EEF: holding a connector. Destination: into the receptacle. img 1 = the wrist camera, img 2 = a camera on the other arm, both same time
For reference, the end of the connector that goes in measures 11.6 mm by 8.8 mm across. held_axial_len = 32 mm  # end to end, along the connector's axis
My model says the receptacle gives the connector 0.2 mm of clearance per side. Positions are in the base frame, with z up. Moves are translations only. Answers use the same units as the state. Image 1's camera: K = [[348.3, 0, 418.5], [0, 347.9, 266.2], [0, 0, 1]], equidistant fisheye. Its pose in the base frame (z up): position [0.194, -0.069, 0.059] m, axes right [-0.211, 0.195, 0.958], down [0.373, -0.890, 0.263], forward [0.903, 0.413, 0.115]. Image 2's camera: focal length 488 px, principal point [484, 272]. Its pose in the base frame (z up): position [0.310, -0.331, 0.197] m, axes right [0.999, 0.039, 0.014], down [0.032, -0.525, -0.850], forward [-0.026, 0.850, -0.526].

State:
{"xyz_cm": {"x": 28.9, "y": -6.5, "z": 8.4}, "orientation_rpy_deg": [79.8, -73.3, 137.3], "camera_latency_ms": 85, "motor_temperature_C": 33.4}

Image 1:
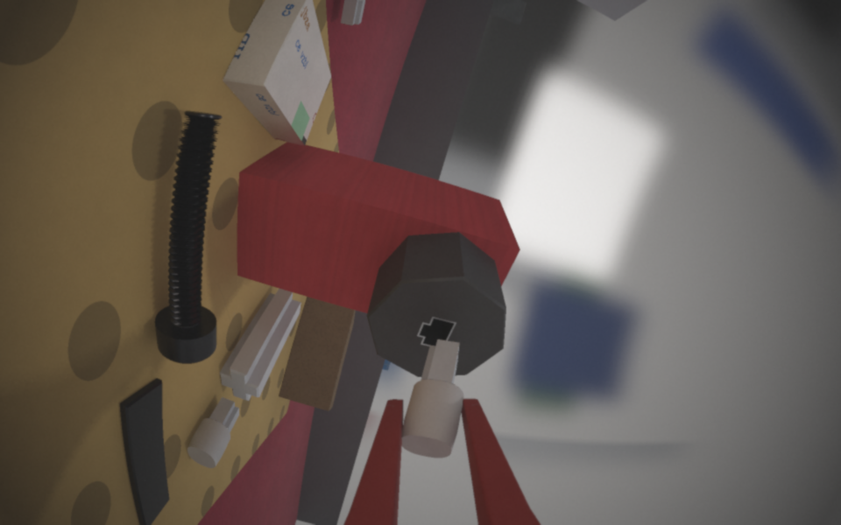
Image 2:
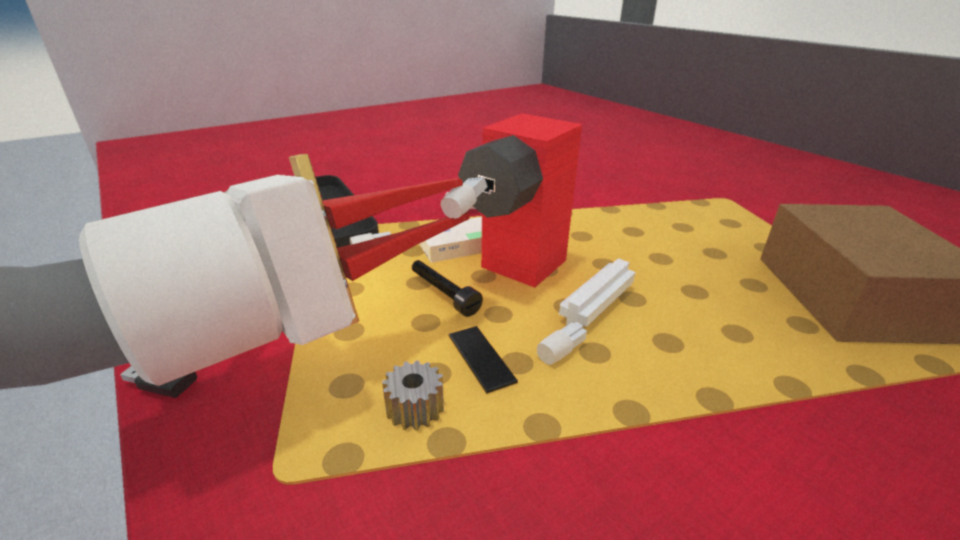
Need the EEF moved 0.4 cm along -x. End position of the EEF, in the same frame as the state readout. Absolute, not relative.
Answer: {"x": 28.5, "y": -6.5, "z": 8.4}
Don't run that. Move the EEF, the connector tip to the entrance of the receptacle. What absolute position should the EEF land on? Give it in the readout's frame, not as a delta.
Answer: {"x": 29.4, "y": -5.9, "z": 8.1}
